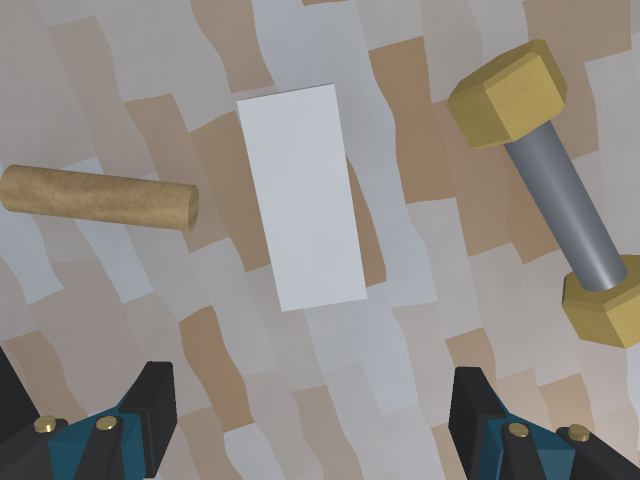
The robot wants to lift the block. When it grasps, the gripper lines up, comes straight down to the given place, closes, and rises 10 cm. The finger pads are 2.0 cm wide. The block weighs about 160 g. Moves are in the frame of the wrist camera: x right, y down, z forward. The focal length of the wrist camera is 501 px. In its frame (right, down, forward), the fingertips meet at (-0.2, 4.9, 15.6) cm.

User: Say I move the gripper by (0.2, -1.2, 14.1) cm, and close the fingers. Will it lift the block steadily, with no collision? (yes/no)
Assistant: no

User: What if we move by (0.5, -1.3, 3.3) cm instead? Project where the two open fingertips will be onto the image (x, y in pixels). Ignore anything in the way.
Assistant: (213, 331) and (440, 335)

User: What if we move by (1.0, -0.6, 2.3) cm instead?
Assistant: (221, 356) and (462, 361)
